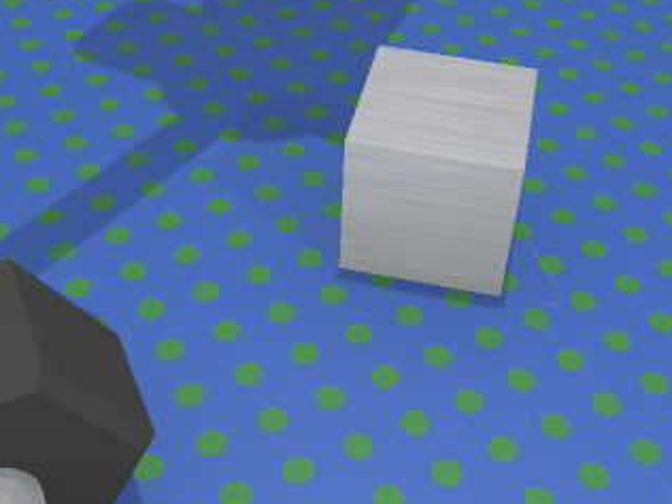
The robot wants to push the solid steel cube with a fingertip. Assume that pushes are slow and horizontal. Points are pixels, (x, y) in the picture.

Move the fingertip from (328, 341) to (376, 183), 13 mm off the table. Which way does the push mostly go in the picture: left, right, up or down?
up

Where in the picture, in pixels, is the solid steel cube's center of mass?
(438, 168)

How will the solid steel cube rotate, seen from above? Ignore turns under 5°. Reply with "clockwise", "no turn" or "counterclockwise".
clockwise
